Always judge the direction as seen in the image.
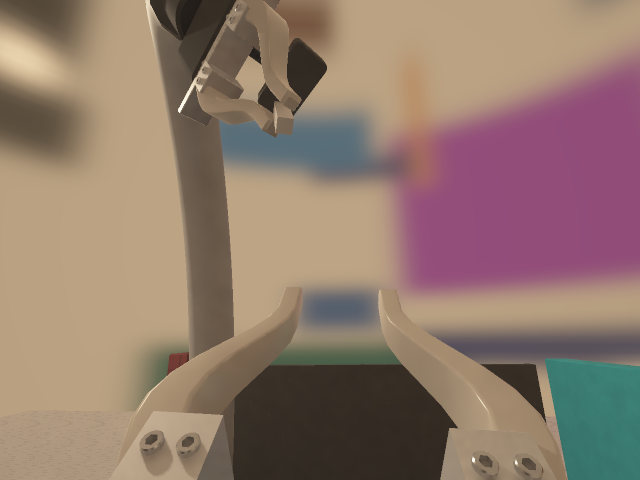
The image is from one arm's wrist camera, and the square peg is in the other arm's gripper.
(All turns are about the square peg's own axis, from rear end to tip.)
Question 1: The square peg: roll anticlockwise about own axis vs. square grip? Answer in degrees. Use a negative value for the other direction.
28
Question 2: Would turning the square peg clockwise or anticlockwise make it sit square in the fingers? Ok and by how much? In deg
Clockwise, 28°
